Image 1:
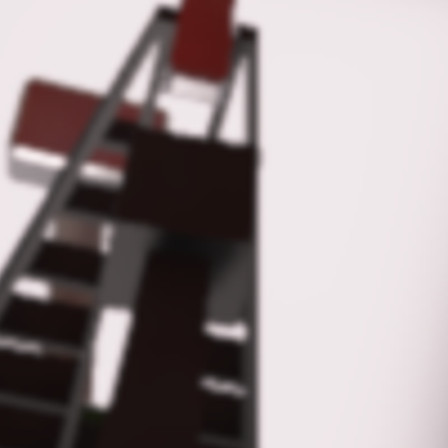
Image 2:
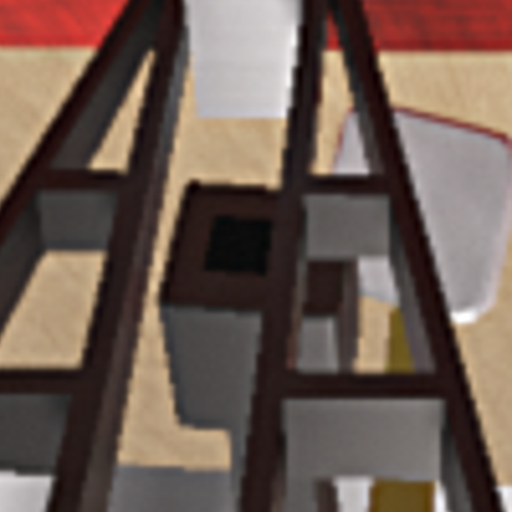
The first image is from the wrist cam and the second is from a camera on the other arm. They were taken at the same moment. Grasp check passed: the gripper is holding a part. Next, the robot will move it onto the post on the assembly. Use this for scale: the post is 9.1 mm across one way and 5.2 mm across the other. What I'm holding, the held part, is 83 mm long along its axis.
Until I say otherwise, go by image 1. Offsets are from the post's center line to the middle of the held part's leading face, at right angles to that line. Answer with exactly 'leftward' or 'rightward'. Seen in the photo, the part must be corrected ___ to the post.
leftward
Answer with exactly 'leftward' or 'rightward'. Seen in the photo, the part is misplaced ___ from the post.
rightward
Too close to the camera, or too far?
Too close.
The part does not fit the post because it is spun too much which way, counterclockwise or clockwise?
counterclockwise
